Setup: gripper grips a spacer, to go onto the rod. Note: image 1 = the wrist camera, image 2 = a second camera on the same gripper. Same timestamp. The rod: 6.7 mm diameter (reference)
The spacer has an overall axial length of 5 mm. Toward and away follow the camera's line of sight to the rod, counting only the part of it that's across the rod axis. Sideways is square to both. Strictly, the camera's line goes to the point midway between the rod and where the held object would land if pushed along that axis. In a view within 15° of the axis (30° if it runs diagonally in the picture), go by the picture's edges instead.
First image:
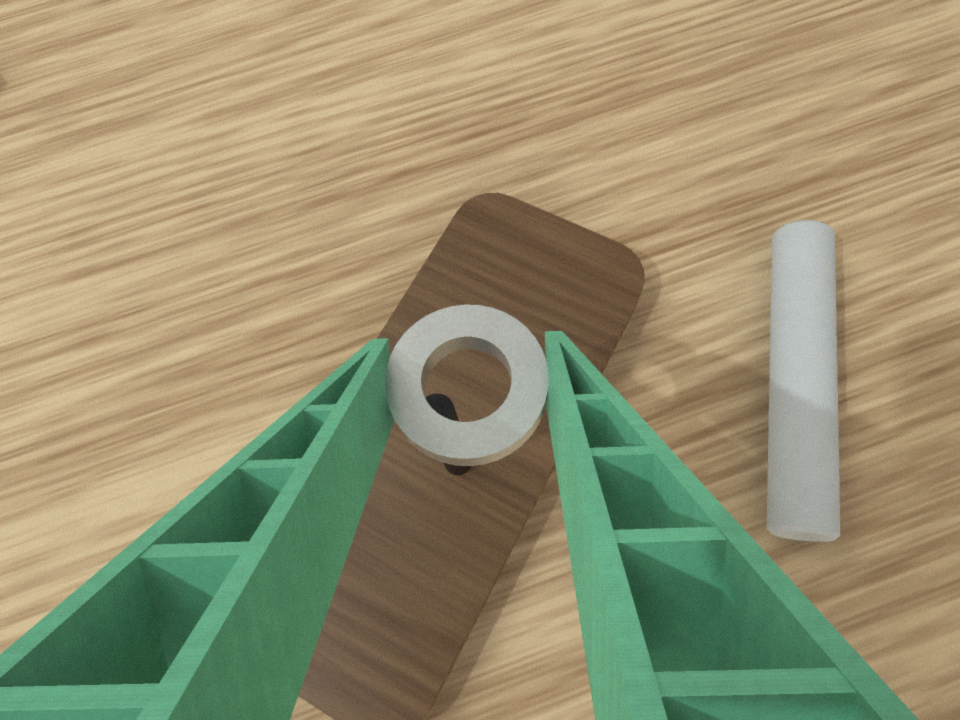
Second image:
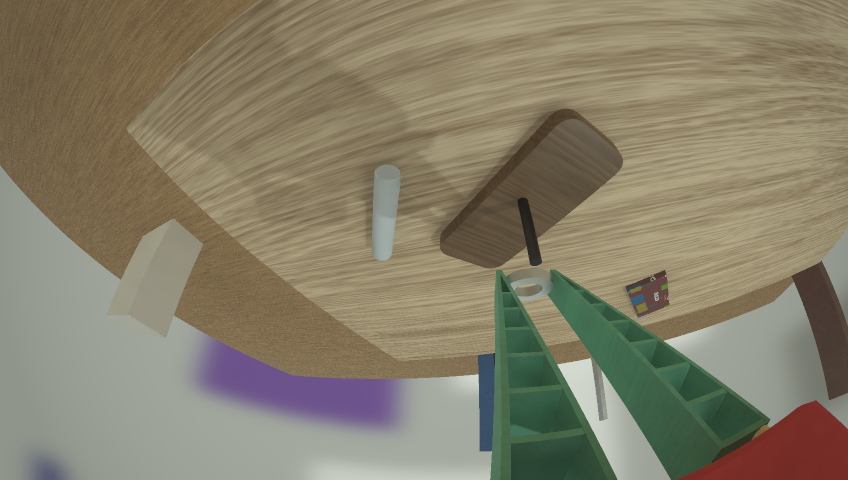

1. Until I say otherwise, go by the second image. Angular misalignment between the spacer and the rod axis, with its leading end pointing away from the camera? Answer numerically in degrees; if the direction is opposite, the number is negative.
-1
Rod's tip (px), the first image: [436, 410]
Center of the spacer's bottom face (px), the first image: [468, 389]
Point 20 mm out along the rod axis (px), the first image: [420, 374]
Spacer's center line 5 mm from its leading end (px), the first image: [466, 378]
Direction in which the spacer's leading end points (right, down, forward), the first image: [0.05, 0.36, 0.93]
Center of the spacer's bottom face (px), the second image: [526, 281]
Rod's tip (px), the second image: [536, 262]
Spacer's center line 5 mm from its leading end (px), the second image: [527, 289]
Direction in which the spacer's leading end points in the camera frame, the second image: [0.03, -0.81, 0.58]
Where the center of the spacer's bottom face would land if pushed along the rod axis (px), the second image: [523, 263]
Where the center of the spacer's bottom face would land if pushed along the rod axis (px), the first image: [473, 407]
